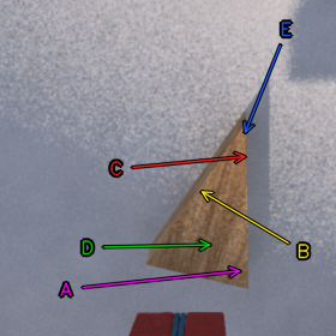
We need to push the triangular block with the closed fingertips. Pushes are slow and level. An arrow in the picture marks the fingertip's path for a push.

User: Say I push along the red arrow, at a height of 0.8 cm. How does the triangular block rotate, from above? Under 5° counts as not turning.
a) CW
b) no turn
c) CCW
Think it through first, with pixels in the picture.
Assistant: The push goes from (132, 167) to (244, 156).
In the picture, it goes mostly right.
The center of mass is at (213, 220).
The push's line passes above the center of mass.
Pushing right, above the center of mass, turns it clockwise.
Answer: a
